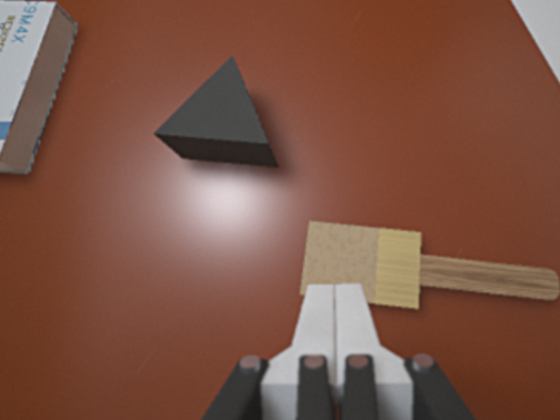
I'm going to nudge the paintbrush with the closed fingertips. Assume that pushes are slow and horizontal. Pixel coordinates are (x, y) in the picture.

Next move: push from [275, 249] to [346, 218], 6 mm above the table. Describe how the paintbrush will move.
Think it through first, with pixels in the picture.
In the picture, it goes mostly right.
The center of mass is at [405, 268].
The push's line passes above the center of mass.
Pushing right, above the center of mass, turns it clockwise.
Answer: It slides, and turns clockwise by about 15° (seen from above).
